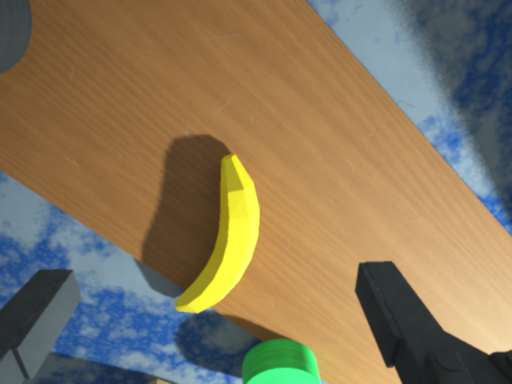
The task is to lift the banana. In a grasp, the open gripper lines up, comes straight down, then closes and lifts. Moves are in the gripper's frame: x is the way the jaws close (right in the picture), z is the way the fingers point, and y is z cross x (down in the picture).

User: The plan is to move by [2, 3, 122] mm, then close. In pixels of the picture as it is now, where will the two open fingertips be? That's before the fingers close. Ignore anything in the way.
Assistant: [167, 157] and [303, 155]

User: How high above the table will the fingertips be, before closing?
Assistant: 9 mm

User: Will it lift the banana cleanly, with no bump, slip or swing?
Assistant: No
